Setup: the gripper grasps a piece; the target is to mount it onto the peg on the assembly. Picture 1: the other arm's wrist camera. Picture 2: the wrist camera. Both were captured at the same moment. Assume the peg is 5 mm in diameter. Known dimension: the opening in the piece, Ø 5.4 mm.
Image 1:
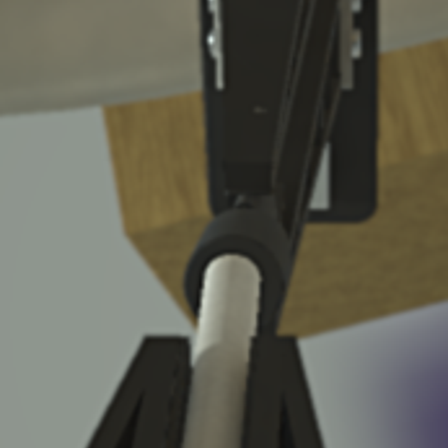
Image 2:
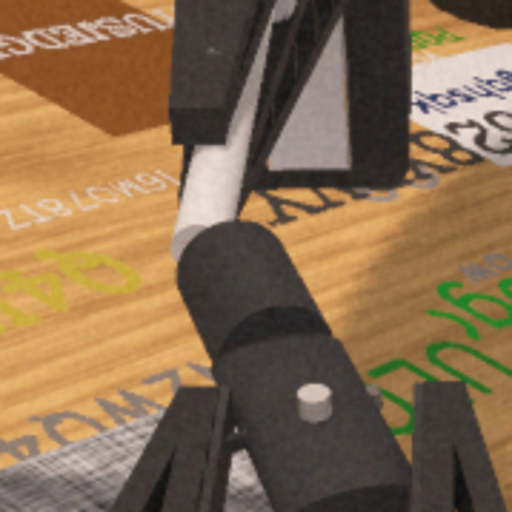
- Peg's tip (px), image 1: [232, 278]
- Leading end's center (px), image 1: [233, 285]
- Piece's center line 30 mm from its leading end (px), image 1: [253, 228]
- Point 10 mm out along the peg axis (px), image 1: [238, 225]
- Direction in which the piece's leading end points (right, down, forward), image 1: [-0.01, 0.23, -0.97]
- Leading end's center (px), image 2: [231, 268]
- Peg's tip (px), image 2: [199, 249]
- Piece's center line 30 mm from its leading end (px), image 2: [328, 459]
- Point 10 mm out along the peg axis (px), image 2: [186, 307]
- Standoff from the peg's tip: 4 mm
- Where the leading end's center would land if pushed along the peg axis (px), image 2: [235, 246]
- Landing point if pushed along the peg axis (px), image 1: [231, 307]
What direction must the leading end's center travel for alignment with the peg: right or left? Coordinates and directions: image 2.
Left
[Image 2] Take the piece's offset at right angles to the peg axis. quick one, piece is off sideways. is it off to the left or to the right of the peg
to the right
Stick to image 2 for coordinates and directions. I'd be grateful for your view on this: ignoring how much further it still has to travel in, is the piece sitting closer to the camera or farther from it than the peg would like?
closer
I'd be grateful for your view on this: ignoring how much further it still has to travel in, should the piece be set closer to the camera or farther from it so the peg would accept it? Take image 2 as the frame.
farther
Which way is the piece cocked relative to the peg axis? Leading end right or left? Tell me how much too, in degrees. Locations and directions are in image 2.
Left, 19 degrees
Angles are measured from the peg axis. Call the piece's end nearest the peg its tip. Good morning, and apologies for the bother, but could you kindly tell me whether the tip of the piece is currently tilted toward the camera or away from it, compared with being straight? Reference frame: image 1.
Toward
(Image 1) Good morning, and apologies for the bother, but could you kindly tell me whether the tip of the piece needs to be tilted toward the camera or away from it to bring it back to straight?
Away
